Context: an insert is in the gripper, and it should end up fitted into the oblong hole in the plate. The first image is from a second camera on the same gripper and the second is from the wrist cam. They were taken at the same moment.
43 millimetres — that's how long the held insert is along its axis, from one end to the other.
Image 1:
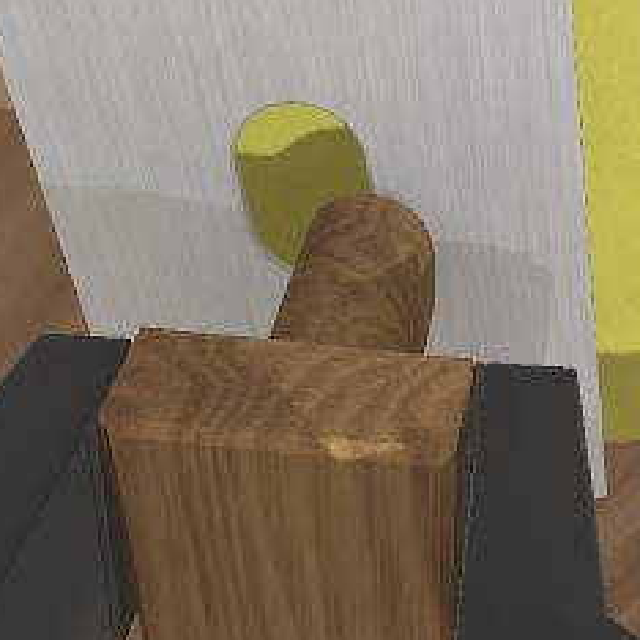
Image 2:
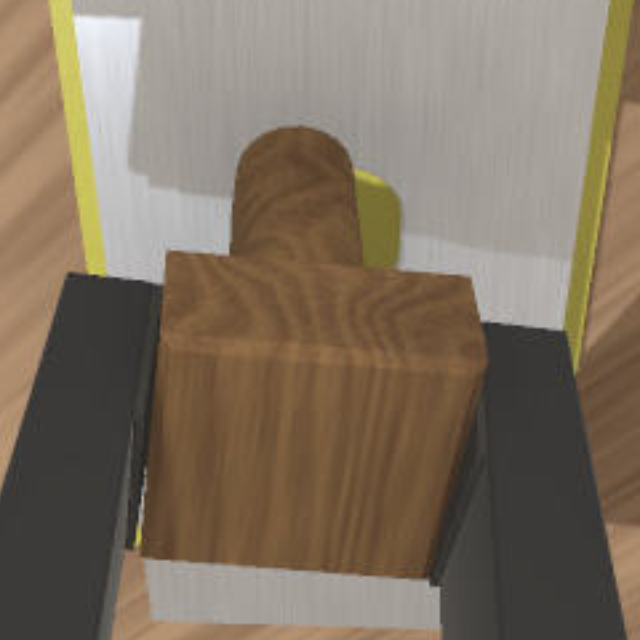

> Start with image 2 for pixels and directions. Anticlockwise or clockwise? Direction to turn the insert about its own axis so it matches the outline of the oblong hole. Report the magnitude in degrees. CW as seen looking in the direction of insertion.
Anticlockwise, 8 deg
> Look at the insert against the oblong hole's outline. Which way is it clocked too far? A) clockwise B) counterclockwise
A
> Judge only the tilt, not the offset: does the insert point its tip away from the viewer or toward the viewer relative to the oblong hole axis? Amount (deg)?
Away, 3 deg
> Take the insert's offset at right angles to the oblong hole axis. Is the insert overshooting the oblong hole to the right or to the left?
left
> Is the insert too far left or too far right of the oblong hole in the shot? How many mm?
Left, 6.1 mm
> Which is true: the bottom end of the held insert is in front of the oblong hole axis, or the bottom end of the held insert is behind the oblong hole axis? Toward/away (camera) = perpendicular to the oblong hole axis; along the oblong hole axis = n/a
In front
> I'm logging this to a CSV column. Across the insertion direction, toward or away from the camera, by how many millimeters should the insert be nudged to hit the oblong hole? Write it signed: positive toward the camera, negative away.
-7.8
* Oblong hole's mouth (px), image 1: x=306, y=196
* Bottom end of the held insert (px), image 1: x=372, y=274
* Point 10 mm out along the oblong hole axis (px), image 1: x=290, y=245
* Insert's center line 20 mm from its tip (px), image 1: x=336, y=394
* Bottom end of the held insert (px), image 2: x=291, y=200
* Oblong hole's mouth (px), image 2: x=343, y=239
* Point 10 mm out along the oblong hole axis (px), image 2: x=343, y=295
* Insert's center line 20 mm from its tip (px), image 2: x=296, y=310
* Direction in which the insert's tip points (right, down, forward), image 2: [0.02, -0.58, 0.81]
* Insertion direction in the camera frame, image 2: [0.07, -0.63, 0.78]
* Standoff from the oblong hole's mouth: 2.8 mm
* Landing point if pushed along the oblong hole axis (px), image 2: x=291, y=185
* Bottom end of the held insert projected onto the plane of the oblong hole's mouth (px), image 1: x=375, y=261
